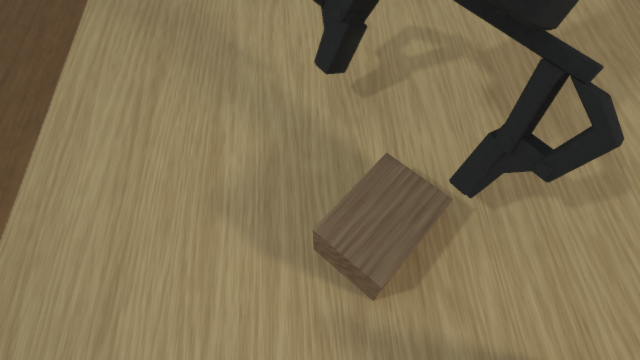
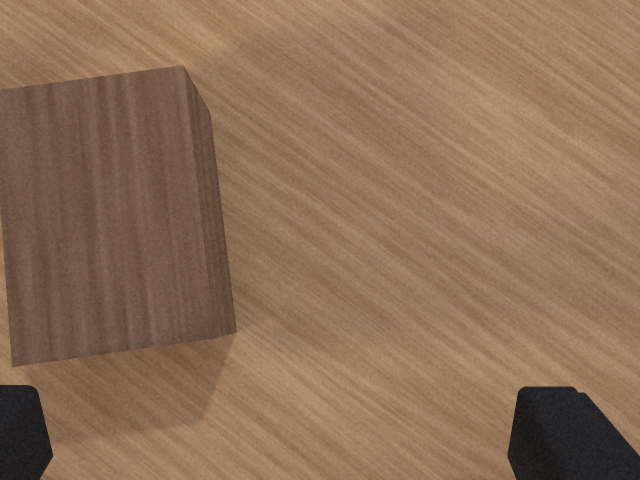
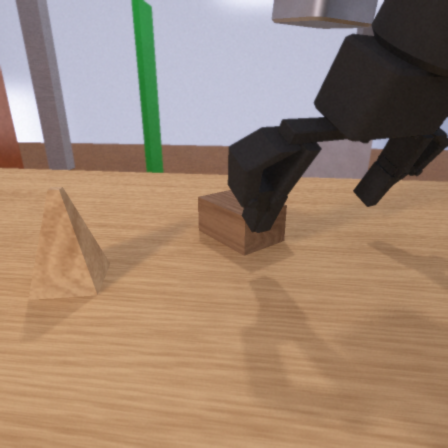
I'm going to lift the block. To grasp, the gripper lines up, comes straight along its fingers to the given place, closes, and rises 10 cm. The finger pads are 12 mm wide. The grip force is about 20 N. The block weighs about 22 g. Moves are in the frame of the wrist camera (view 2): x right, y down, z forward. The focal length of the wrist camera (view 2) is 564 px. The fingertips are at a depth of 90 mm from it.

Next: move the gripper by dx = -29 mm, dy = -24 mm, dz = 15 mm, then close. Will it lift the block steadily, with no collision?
Yes

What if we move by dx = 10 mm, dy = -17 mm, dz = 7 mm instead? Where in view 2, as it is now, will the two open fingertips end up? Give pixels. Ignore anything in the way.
(126, 309) and (555, 310)
